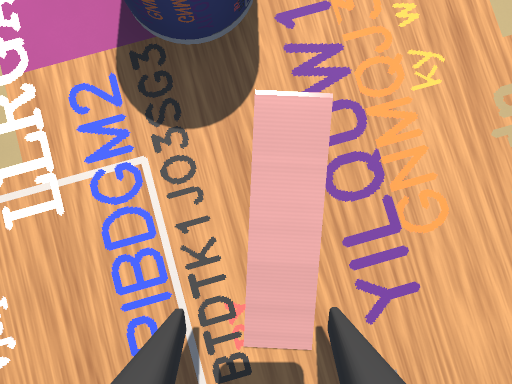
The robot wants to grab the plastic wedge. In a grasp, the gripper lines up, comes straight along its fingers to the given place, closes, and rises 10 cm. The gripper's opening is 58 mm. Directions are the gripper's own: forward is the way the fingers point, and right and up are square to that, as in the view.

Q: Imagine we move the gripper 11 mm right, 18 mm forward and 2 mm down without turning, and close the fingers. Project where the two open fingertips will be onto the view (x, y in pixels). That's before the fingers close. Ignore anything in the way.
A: [216, 293] and [344, 292]

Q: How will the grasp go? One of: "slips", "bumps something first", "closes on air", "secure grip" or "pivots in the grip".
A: closes on air

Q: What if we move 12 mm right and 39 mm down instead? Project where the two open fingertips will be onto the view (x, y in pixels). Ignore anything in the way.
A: [220, 383] and [347, 382]

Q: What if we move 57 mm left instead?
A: [44, 320] and [187, 319]

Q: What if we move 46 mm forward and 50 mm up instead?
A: [193, 162] and [318, 161]

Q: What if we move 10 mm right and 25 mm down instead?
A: [212, 361] and [345, 360]
